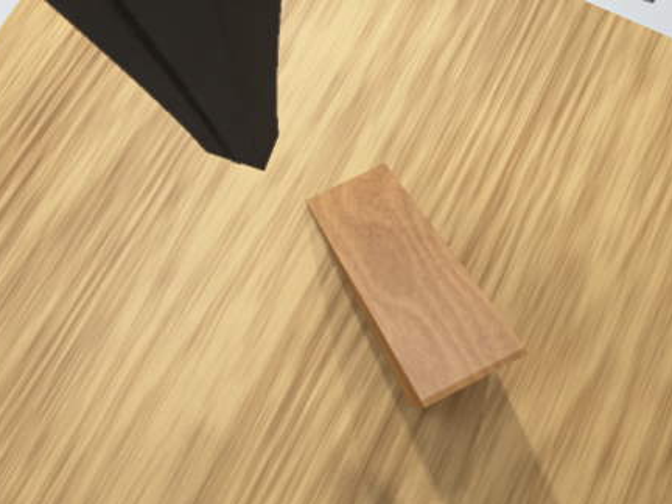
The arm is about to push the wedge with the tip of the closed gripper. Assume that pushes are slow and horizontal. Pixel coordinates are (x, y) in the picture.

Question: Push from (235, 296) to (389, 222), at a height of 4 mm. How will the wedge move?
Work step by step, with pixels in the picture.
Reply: In the picture, it goes mostly right.
The center of mass is at (416, 303). Projected to the push's height, it's at (413, 308).
The push's line passes above the center of mass.
Pushing right, above the center of mass, turns it clockwise.
Answer: It slides, and turns clockwise by about 35° (seen from above).
